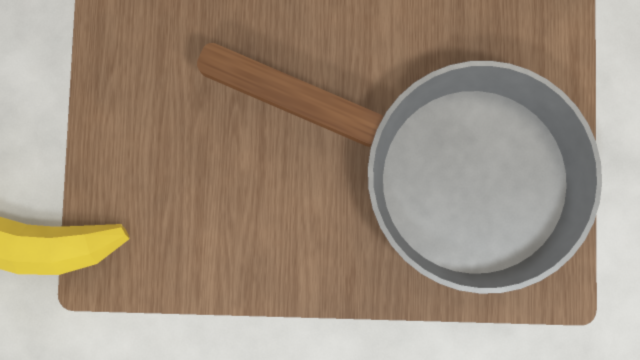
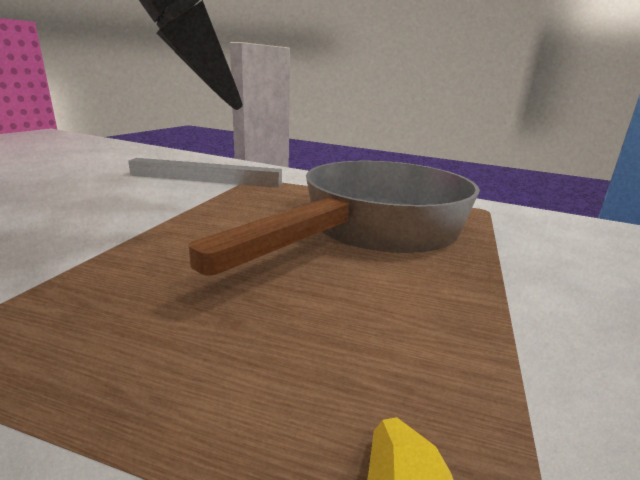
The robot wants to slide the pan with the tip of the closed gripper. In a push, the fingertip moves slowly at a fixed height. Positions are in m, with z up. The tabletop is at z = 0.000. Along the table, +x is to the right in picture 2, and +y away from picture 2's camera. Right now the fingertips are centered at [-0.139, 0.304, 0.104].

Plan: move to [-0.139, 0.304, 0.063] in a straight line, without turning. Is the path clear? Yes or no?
Yes
